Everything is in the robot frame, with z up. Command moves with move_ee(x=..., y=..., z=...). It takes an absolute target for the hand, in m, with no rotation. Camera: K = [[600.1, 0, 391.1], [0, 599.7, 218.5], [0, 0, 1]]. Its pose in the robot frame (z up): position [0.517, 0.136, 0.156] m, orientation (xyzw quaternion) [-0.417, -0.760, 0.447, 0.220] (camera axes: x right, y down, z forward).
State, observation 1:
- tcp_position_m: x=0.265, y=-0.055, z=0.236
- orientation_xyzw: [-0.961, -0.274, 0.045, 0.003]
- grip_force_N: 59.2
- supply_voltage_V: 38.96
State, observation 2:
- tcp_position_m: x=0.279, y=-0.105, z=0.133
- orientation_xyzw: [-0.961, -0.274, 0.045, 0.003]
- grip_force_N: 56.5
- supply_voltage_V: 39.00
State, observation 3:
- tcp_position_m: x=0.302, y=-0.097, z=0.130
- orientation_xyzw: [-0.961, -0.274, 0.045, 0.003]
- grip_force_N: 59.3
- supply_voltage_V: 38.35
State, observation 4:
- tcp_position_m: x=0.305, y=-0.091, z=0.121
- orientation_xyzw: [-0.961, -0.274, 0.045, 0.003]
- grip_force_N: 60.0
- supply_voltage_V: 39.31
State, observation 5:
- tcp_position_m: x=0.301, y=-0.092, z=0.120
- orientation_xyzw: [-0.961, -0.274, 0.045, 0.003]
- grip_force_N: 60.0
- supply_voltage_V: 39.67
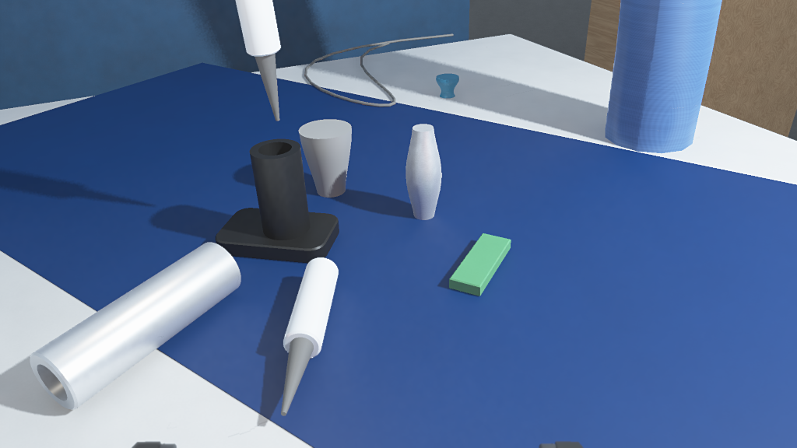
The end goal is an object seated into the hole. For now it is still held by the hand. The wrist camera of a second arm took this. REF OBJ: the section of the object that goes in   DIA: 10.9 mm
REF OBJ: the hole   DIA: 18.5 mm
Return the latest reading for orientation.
[-0.961, -0.274, 0.045, 0.003]
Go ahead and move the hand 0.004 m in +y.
move_ee(x=0.301, y=-0.088, z=0.120)
